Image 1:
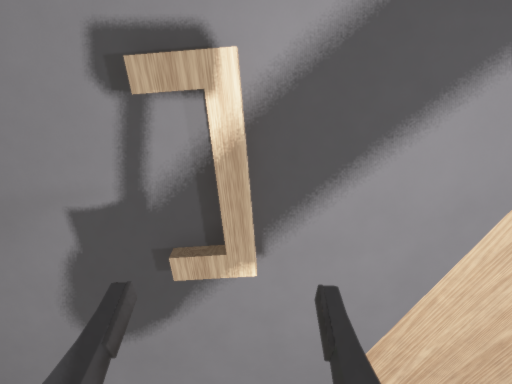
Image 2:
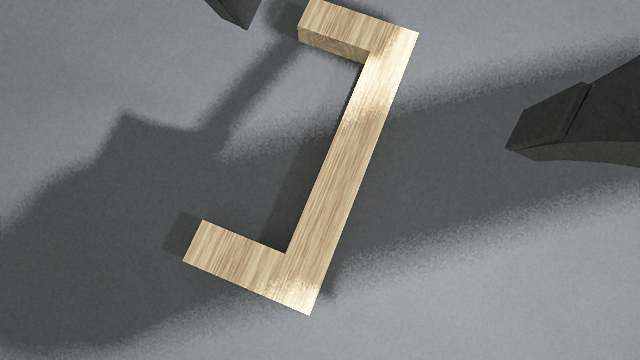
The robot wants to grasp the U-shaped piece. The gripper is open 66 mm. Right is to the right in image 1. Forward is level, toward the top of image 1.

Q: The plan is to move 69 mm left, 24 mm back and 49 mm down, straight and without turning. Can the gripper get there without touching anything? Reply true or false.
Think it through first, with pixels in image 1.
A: Path of the gripper's tip: (225, 290) to (108, 263)
Height above the table: 102 mm to 53 mm
Nothing is in the way.
Answer: true
